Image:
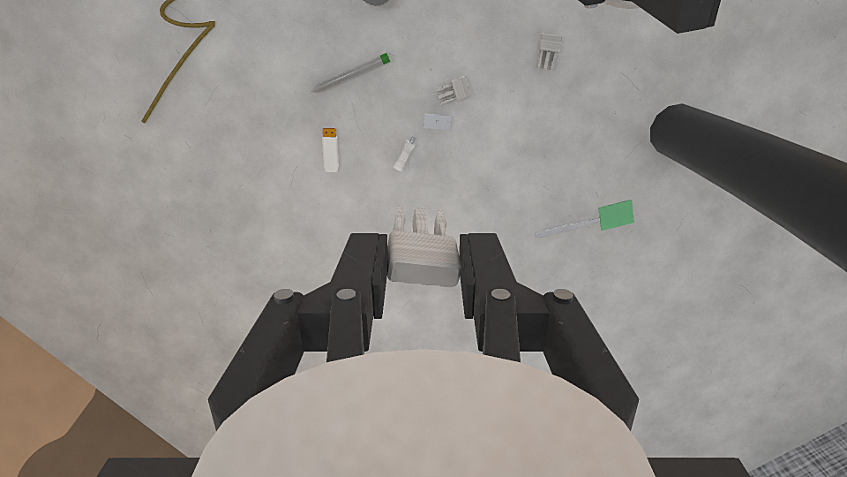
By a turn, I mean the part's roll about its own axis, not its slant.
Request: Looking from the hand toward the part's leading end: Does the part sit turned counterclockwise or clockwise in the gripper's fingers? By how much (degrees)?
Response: 9.9° clockwise
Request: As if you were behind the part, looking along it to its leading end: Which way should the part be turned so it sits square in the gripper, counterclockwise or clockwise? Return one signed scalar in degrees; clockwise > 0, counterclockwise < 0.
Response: -9.9
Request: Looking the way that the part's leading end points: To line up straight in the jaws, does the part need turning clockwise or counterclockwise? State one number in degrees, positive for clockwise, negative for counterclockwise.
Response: -9.9
